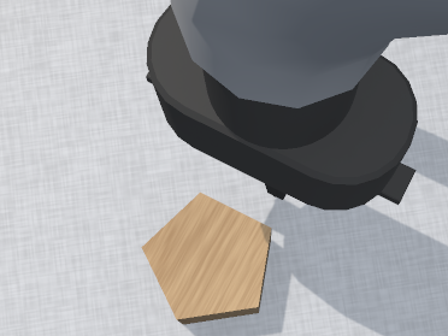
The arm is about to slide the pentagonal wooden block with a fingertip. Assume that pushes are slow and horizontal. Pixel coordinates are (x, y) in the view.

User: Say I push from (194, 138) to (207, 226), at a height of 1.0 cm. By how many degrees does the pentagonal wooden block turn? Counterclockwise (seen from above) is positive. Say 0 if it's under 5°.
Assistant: 0
